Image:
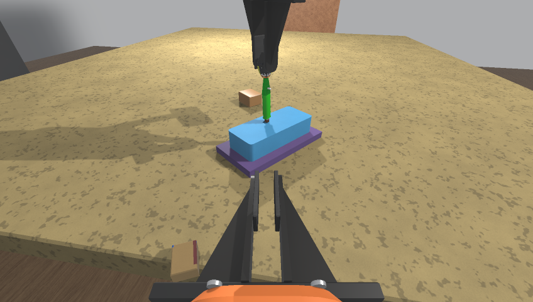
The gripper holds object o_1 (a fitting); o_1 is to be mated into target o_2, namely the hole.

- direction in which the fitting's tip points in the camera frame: [0.02, 0.78, 0.63]
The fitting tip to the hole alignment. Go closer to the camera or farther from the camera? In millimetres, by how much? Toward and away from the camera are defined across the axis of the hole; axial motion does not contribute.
Can't tell exactly from this view: somewhere between 4.0 mm closer and 7.0 mm farther. I'd look again from closer, or from another side.
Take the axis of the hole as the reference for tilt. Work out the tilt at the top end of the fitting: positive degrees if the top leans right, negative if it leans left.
-2°
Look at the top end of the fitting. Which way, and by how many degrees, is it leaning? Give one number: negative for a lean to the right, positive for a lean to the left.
+2°
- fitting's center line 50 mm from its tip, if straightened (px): (267, 79)
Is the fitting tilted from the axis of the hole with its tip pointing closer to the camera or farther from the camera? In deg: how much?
farther, 4 degrees
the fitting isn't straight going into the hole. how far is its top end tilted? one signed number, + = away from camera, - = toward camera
-4°
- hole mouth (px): (265, 122)
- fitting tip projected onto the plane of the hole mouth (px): (266, 121)
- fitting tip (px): (266, 121)
